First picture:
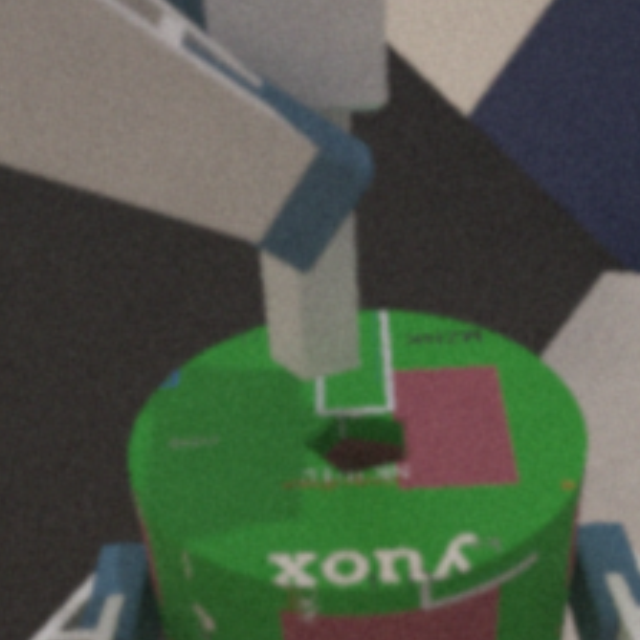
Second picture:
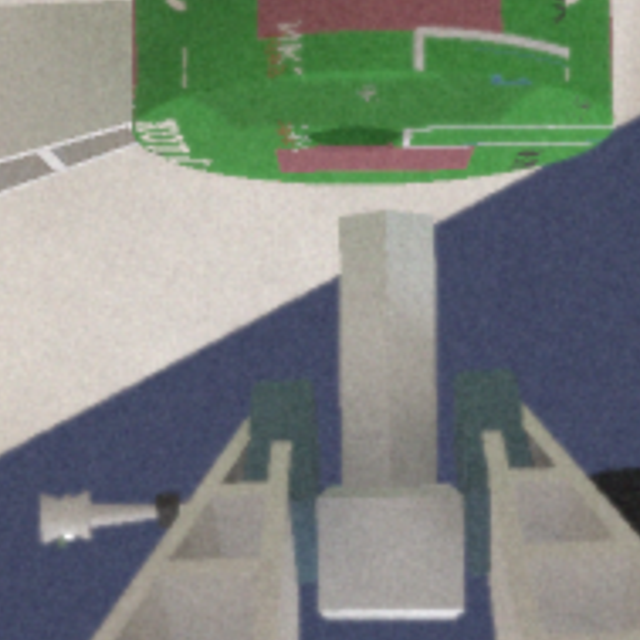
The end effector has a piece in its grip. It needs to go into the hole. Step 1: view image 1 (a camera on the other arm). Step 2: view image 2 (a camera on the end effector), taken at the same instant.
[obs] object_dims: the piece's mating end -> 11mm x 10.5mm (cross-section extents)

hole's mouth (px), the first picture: (360,440)

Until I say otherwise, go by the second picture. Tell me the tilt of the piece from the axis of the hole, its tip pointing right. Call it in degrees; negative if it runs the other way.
0
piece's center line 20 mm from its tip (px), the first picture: (308,195)
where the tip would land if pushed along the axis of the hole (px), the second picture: (385,130)

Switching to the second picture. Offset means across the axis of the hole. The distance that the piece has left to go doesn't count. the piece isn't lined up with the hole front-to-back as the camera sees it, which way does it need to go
back, away from the camera
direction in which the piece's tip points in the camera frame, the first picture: [0.07, 0.71, 0.70]
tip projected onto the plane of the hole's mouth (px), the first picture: (323,425)
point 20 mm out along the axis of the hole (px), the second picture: (356,303)

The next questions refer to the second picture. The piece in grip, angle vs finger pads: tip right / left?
right

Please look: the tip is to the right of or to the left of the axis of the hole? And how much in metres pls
right, 0.004 m
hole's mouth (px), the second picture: (354,139)
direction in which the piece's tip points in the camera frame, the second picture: [-0.01, -1.00, 0.03]
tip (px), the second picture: (386,218)
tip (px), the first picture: (319,354)
